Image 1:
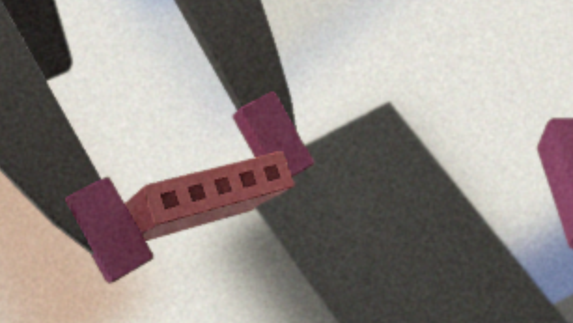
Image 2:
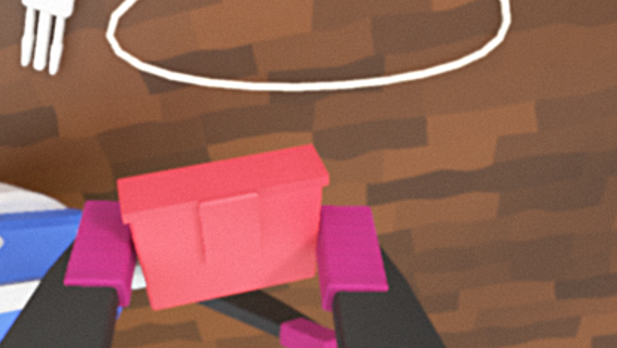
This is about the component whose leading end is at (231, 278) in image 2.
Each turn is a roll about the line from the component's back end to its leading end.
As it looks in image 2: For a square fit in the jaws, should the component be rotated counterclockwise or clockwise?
clockwise
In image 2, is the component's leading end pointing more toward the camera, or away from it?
away
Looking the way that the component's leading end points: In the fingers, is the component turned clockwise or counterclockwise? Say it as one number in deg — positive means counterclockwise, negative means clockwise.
13
